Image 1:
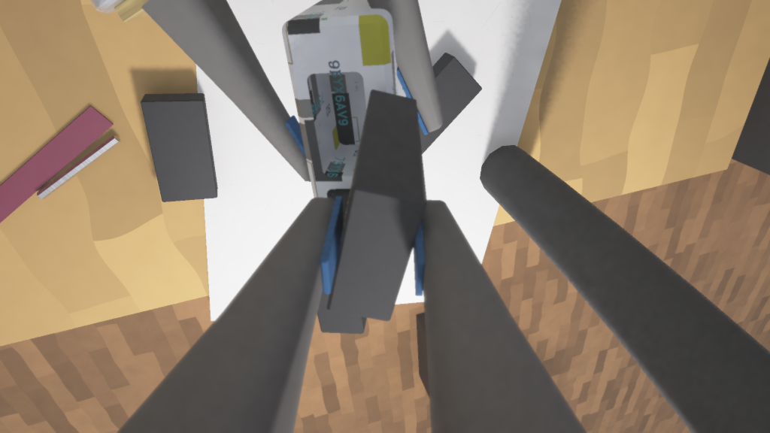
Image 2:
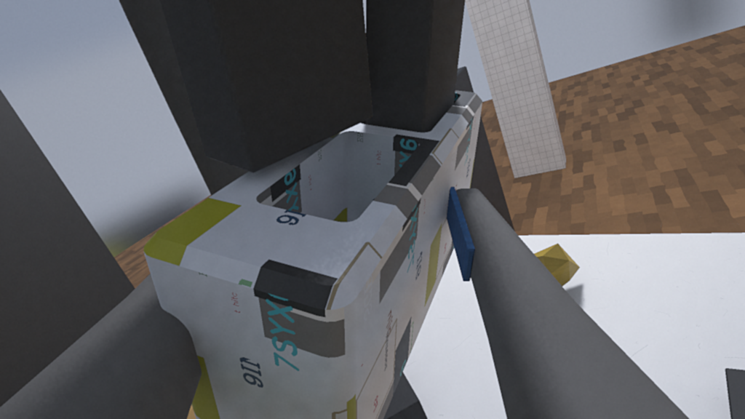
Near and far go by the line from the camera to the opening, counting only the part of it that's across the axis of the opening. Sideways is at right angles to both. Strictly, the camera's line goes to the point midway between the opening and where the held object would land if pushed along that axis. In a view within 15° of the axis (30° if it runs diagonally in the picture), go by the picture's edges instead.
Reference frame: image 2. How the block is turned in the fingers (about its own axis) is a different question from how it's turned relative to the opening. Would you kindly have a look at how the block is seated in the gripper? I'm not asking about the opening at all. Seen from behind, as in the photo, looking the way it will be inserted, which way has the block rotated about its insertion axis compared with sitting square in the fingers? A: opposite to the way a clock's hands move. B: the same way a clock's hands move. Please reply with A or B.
B

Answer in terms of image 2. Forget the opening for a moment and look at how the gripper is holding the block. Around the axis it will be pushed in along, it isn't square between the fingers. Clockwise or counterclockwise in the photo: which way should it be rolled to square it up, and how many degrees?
counterclockwise, 12 degrees

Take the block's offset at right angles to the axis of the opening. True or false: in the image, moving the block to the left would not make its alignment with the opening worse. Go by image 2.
False

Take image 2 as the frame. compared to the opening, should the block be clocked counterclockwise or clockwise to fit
counterclockwise

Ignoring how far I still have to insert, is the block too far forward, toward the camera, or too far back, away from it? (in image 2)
It's too far back.

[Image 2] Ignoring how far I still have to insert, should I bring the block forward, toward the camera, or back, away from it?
I should bring it forward.

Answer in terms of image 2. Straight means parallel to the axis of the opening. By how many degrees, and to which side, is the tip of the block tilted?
5° to the right

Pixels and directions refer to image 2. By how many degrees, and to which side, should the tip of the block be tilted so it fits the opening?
5° to the left

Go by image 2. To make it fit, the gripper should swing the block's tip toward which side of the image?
Left
